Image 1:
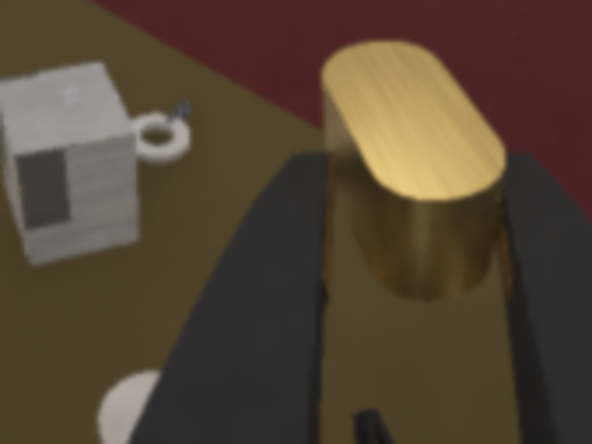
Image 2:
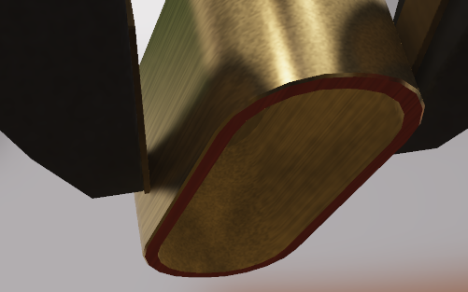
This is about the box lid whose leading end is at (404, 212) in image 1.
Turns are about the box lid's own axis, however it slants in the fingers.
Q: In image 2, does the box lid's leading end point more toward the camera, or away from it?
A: toward

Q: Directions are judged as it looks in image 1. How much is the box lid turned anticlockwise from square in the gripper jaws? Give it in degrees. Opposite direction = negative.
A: 19
